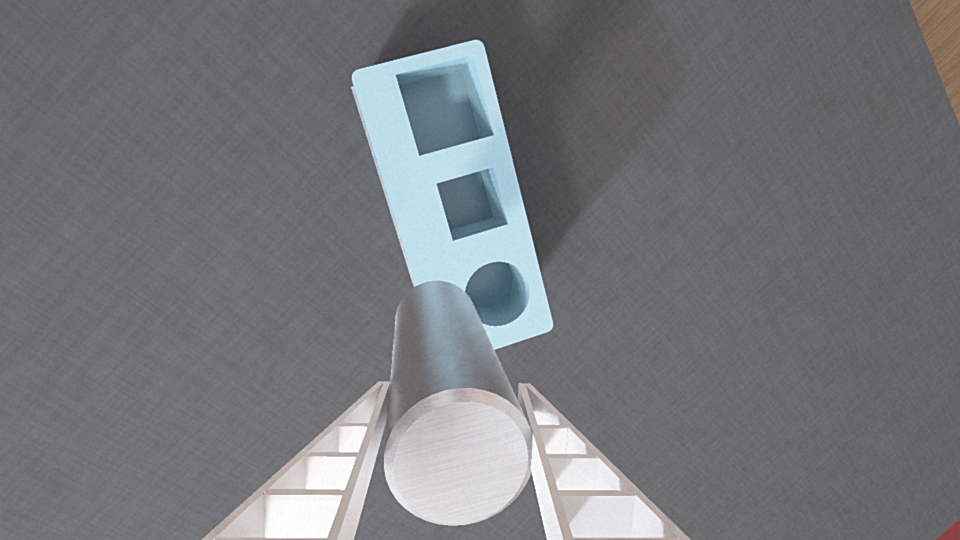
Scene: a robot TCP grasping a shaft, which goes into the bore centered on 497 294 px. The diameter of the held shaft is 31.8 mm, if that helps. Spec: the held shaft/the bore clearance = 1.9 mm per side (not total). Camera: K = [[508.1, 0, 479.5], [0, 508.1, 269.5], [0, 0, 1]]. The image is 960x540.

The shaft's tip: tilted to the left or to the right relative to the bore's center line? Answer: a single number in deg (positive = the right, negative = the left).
3
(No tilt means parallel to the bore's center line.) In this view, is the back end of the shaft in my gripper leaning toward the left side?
Yes
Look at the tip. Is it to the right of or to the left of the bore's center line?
Left
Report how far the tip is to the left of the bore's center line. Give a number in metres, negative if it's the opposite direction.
0.0390
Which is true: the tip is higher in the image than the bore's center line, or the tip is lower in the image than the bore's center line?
Higher
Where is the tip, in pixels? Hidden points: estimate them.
(435, 318)
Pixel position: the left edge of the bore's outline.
(464, 295)
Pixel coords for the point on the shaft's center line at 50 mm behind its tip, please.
(444, 366)
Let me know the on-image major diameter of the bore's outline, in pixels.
66 px
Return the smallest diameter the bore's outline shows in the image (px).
63 px
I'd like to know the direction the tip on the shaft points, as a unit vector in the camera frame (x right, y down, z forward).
[-0.14, -0.20, 0.97]
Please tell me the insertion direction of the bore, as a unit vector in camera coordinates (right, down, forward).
[-0.18, -0.19, 0.96]
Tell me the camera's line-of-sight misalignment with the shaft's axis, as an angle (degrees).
17 degrees
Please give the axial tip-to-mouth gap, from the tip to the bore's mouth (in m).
0.0621 m
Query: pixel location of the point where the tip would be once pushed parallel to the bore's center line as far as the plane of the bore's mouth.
(423, 284)
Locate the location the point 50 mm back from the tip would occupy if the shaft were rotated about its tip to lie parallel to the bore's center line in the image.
(452, 364)
